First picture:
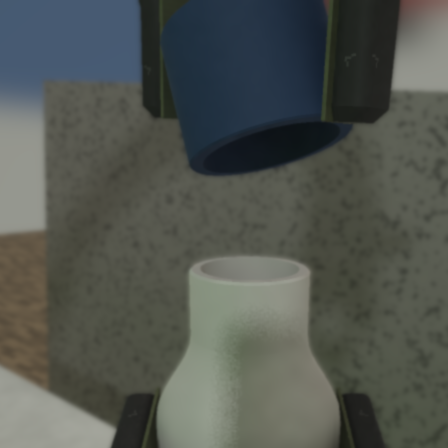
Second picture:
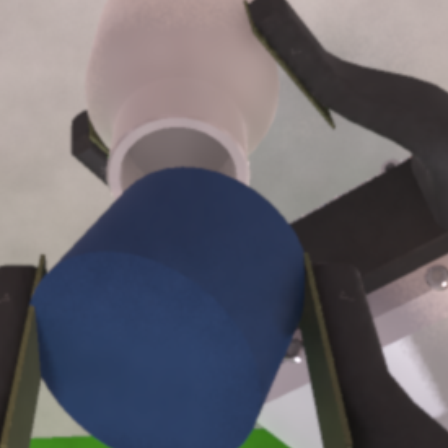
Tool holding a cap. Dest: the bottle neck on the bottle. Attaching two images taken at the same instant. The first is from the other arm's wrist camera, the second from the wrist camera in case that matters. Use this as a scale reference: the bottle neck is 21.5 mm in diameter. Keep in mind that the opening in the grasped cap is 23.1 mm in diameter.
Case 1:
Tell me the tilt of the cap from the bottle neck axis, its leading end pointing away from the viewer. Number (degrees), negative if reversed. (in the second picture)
5
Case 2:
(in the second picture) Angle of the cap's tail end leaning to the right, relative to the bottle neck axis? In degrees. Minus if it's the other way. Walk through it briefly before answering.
Leading end at (204, 263)
20 mm back along its center line: (139, 360)
If it were straight, that would be at (205, 382)
The difference has a component of 65.9 px to the left
At about 9.3 px/mm, that's 65.9 / 9.3 = 7.1 mm
Its tail end leans asin(7.1 / 20) = 21° that way, so its leading end points to the right
Answer: -21
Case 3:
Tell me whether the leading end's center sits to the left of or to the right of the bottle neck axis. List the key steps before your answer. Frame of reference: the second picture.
Leading end at (204, 263), bottle neck at (177, 178)
Gap along the axis ≈ 20.3 mm
Pushed straight on, it lands at (203, 175)
Its miss has a component of 25.5 px to the right
Scale that way ≈ 6.7 px/mm
Offset = 25.5 / 6.7 = 3.8 mm
Answer: right
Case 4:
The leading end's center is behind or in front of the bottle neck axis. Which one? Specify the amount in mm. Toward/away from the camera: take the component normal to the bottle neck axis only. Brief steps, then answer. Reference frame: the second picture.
The second picture: leading end at (204, 263), bottle neck at (177, 178)
The first picture: leading end at (271, 149), bottle neck at (249, 267)
Let g be the gap along the axis, d the offset away from the second picture's camera, and s the offset to the right in the second picture
s ≈ 3.8 mm
In the second picture it looks 10.6 mm out along the axis: 0.55 g + 0.84 d - 0.02 s = 10.6
In the first picture it looks 19.4 mm out along the axis: 0.97 g - 0.18 d - 0.13 s = 19.4
Solving: g = 20.4 mm, d = -0.6 mm
Answer: in front, 0.6 mm
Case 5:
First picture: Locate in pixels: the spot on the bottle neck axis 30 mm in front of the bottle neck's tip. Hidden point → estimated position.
(251, 88)
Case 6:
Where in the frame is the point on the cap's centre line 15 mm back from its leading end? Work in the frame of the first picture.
(250, 61)
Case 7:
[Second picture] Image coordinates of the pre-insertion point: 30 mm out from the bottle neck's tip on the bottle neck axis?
(172, 317)
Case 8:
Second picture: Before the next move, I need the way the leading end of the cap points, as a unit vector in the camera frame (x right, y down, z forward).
[0.39, -0.35, 0.85]
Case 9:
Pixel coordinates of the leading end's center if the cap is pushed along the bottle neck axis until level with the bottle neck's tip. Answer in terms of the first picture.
(269, 270)
